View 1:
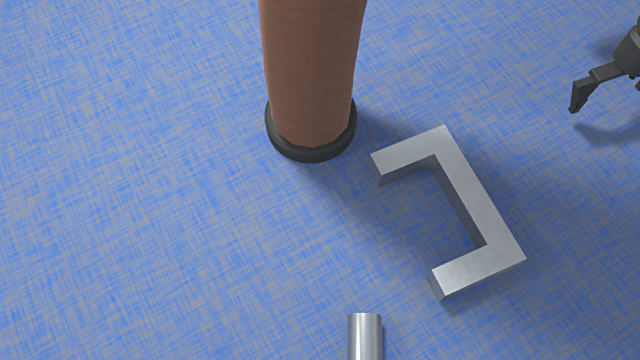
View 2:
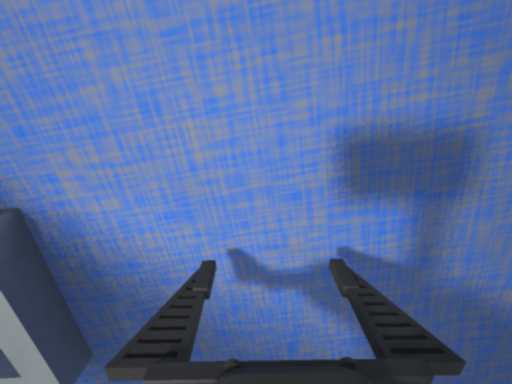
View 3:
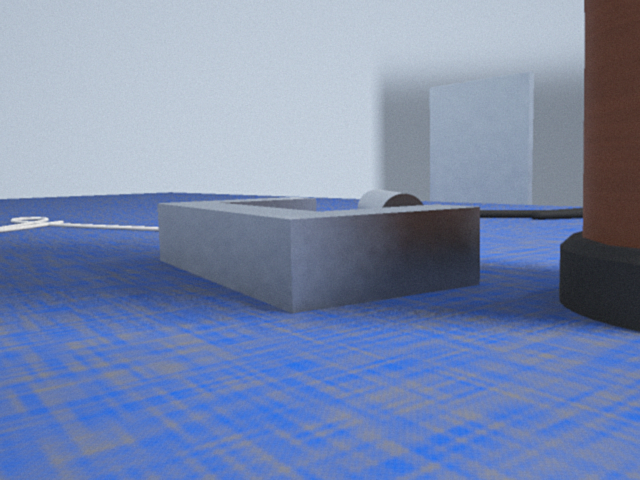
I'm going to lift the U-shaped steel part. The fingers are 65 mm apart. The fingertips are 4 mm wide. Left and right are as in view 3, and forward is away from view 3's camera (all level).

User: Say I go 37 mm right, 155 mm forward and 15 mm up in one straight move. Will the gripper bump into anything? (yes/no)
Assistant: no
